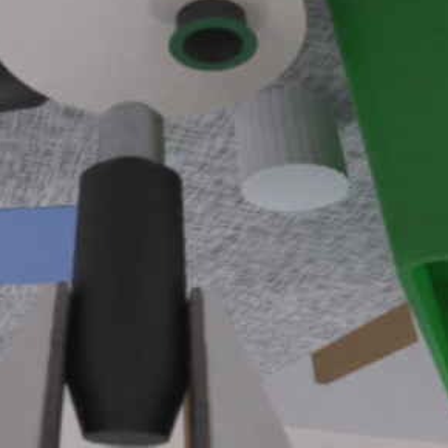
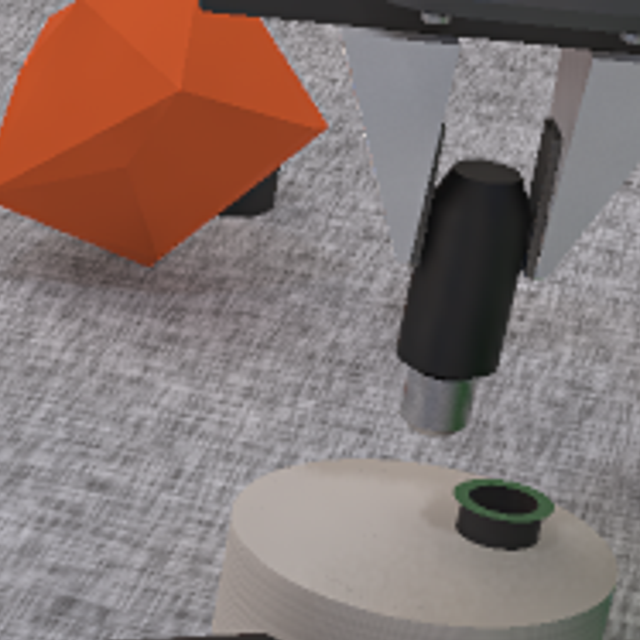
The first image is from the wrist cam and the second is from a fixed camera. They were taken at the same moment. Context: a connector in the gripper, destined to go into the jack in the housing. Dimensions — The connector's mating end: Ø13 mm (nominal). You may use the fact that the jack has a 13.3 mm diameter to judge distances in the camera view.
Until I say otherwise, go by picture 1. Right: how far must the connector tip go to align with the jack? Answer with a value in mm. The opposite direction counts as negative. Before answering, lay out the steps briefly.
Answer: Leading end at (132, 113), jack at (212, 45)
Gap along the axis ≈ 14.7 mm
Pushed straight in, it lands at (134, 51)
Its miss has a component of 78.9 px left
Scale that way ≈ 4.61 px/mm
Offset = 78.9 / 4.61 = 17.1 mm
Answer: +17.1

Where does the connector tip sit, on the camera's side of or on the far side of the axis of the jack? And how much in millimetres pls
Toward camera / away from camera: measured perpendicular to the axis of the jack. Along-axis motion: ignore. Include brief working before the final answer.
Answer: Picture 1: leading end at (132, 113), jack at (212, 45)
Picture 2: leading end at (431, 426), jack at (503, 500)
Let g be the gap along the axis, d the offset away from picture 1's camera, and s the offset to the right in picture 1
s ≈ -17.1 mm
In picture 1 it looks 12.4 mm out along the axis: 0.82 g + 0.58 d + 0.04 s = 12.4
In picture 2 it looks 11.0 mm out along the axis: 0.92 g - 0.37 d + 0.11 s = 11.0
Solving: g = 14.7 mm, d = 1.8 mm
Answer: Far side, 1.8 mm

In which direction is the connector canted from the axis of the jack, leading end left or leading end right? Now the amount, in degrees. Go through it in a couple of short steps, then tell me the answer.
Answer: Leading end at (132, 113)
50 mm back along its center line: (126, 435)
If it were straight, that would be at (123, 434)
The difference has a component of 2.8 px right
At about 6.97 px/mm, that's 2.8 / 6.97 = 0.4 mm
Its rear end leans asin(0.4 / 50) = 0° that way
Answer: 0°
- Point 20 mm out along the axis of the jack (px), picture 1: (219, 133)
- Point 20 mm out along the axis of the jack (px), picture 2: (525, 403)
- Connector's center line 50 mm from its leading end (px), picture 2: (486, 174)
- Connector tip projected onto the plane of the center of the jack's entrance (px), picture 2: (417, 497)
